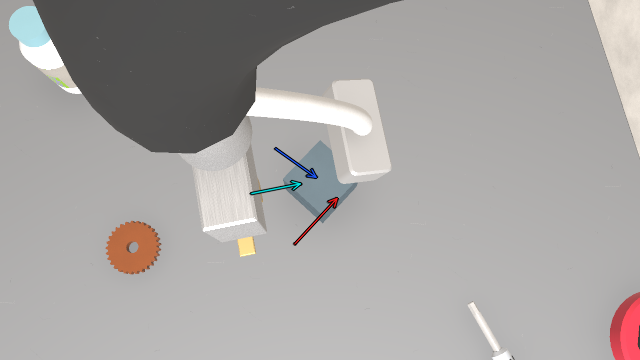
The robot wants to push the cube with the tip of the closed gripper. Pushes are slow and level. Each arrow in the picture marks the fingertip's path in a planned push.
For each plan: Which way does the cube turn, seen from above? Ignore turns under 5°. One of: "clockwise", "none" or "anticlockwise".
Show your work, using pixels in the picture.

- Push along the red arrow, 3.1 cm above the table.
Center of mass: (321, 183)
Path: (294, 243) to (336, 198)
Looking along the push, its line passes 2.0 cm right of the center of mass.
Pushing on the right turns it counterclockwise.
Answer: anticlockwise
